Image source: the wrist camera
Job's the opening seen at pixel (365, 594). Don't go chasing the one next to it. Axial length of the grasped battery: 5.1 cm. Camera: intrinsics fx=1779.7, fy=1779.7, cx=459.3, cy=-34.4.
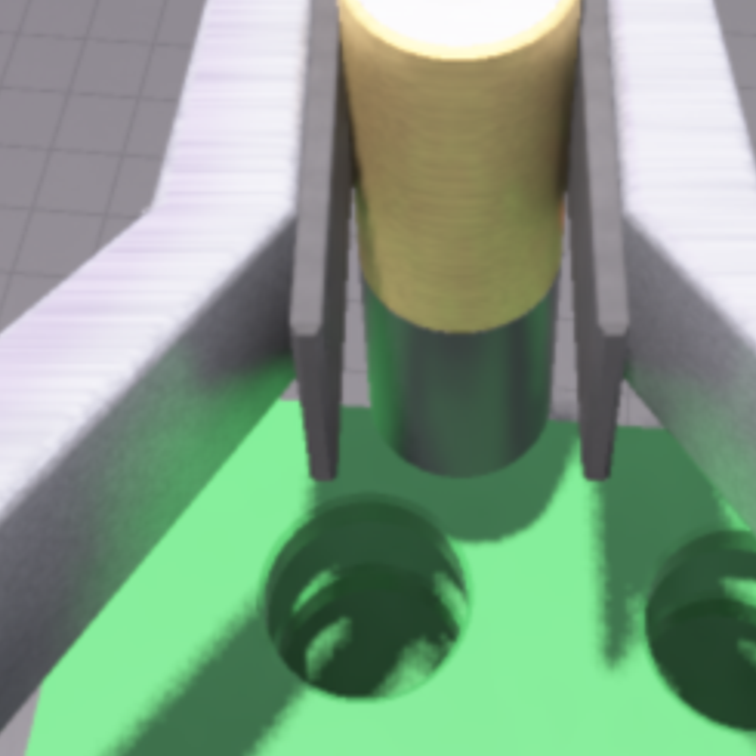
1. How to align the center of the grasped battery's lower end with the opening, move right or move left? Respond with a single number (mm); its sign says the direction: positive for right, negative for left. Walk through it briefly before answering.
Tip at (460, 396), opening at (365, 594)
Gap along the axis ≈ 17.0 mm
Pushed straight in, it lands at (460, 496)
Its miss has a component of 99.5 px right
Scale that way ≈ 11.95 px/mm
Offset = 99.5 / 11.95 = 8.3 mm
Final answer: -8.3
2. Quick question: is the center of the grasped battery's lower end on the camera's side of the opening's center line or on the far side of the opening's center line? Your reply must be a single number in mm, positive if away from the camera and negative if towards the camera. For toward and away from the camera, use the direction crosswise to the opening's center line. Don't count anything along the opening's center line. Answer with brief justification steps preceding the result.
Tip at (460, 396), opening at (365, 594)
Gap along the axis ≈ 17.0 mm
Pushed straight in, it lands at (460, 496)
Its miss has a component of 92.0 px away from the camera
Scale that way ≈ 11.38 px/mm
Offset = 92.0 / 11.38 = 8.1 mm
Final answer: +8.1
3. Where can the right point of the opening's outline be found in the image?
(466, 588)
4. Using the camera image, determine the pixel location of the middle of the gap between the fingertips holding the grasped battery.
(459, 38)
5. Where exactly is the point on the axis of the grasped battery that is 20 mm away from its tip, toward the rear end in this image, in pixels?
(460, 252)
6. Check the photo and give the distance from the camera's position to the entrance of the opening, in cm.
15.5 cm
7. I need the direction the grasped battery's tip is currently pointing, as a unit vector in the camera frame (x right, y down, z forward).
[0.00, 0.68, 0.73]
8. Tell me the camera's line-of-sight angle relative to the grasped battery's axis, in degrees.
29
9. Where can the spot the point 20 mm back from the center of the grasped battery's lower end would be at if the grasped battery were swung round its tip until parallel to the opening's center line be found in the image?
(460, 252)
